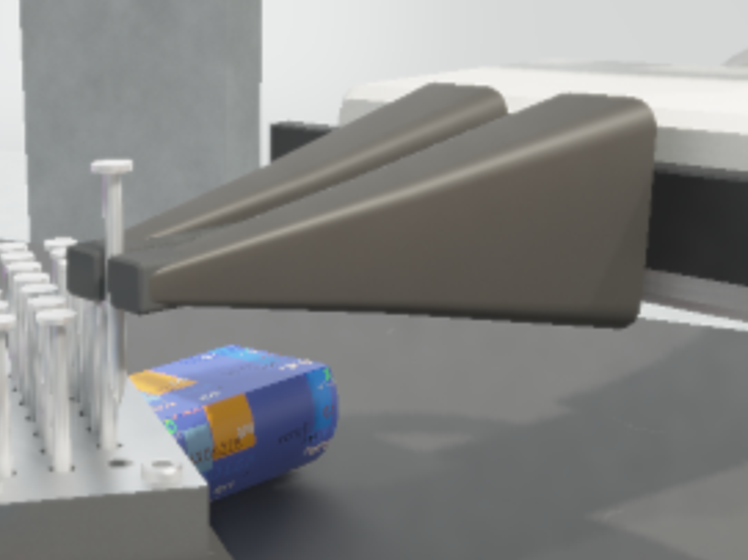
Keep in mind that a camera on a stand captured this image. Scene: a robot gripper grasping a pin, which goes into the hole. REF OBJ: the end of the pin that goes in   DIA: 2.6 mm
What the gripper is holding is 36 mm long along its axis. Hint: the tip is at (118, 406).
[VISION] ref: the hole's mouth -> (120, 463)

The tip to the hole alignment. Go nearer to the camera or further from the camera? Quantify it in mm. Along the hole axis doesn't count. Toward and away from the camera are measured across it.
0.1 mm nearer
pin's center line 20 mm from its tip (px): (114, 274)
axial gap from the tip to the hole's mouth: 8.9 mm
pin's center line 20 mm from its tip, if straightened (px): (114, 274)
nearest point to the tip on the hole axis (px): (118, 407)
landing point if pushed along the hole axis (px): (119, 463)
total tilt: 0 degrees
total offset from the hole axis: 0.1 mm
